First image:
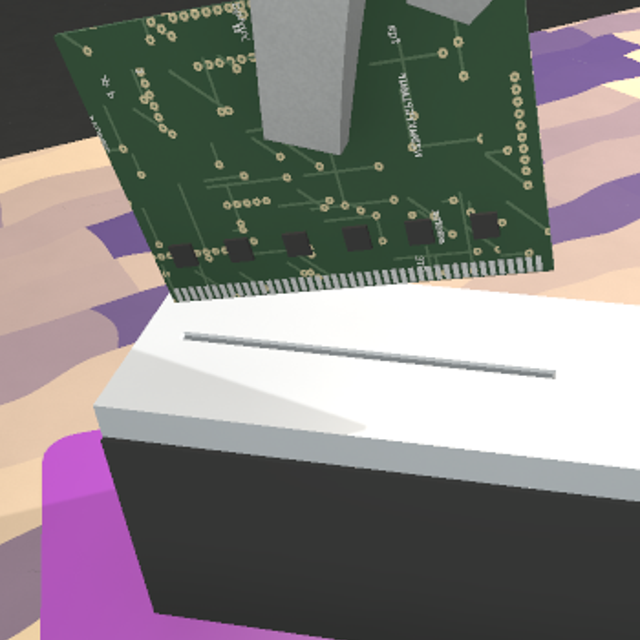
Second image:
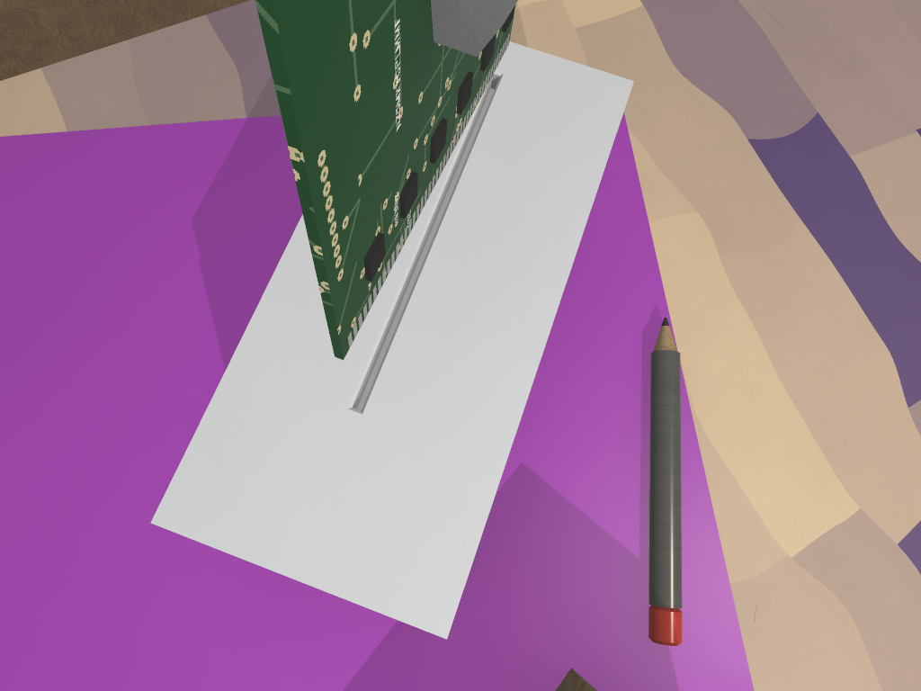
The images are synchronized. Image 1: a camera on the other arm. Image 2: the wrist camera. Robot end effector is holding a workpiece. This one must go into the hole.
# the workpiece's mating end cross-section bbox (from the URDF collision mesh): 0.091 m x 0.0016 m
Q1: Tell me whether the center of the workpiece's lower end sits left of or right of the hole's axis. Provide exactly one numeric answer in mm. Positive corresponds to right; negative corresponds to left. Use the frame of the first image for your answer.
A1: -1.9
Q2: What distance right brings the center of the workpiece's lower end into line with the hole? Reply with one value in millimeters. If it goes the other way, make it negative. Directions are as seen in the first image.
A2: 1.9
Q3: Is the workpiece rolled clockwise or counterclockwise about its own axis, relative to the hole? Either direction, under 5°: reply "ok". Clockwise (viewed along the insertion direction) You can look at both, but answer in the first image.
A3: ok
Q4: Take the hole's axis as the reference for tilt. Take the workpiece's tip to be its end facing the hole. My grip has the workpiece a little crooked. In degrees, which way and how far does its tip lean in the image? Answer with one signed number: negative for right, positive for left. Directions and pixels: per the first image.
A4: -12°
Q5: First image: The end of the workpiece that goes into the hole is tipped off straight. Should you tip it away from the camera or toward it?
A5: away
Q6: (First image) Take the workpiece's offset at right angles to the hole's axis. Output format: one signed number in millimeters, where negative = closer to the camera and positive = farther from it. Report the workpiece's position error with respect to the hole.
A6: 0.9
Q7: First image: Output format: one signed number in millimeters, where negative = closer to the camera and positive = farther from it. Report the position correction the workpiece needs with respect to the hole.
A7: -0.9
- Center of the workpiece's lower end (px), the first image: (353, 286)
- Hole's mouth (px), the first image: (363, 354)
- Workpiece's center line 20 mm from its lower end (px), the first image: (330, 207)
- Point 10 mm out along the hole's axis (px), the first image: (362, 320)
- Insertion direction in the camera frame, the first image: [-0.01, 0.75, 0.66]
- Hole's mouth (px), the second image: (432, 225)
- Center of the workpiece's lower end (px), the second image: (437, 173)
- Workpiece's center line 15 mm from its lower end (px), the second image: (441, 113)
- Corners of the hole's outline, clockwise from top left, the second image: (490, 77), (498, 79), (364, 402), (354, 399)
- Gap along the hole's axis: 18.9 mm
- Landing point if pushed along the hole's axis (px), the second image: (437, 218)
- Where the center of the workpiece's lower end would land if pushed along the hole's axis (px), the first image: (355, 352)
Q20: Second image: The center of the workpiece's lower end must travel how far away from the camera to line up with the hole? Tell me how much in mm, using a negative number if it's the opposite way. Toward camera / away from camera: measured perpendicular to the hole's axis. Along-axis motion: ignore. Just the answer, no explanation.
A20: -1.7
